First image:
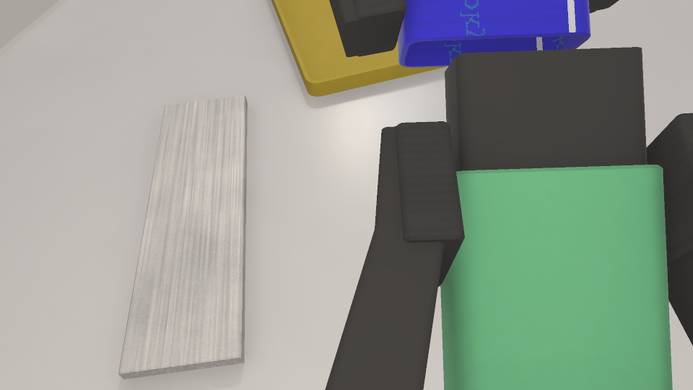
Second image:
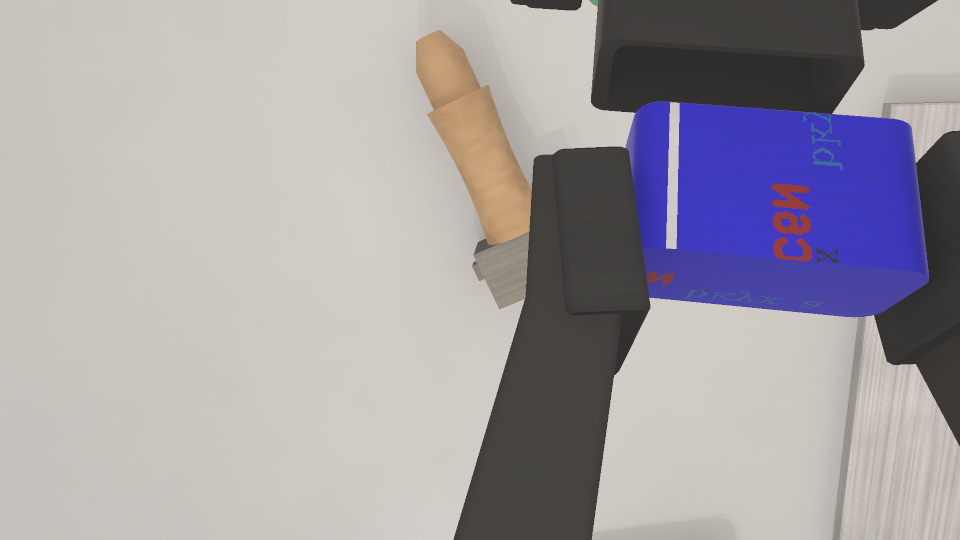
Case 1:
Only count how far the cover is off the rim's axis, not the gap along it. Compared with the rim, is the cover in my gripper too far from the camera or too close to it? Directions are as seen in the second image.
It's too far from the camera.

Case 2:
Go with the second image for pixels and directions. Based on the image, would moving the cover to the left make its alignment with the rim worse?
No

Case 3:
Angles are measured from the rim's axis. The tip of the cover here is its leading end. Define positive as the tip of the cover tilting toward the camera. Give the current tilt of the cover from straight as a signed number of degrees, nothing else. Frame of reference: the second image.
2

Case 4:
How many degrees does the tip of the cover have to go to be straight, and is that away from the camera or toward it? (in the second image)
2°, away from the camera

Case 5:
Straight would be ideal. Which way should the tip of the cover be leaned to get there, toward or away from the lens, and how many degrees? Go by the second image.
Away from the lens, 2°
